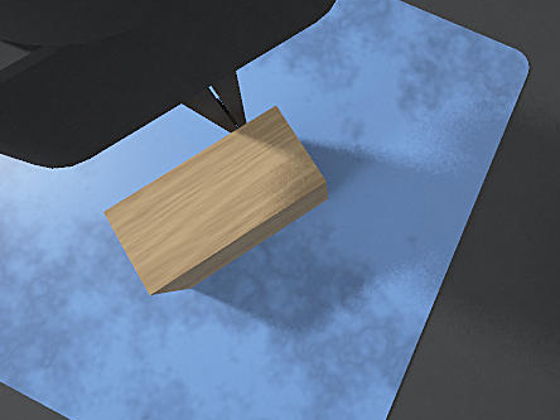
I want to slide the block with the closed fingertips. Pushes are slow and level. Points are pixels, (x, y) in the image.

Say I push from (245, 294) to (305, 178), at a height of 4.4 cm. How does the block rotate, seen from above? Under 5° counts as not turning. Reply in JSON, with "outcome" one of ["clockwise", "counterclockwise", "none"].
{"outcome": "counterclockwise"}
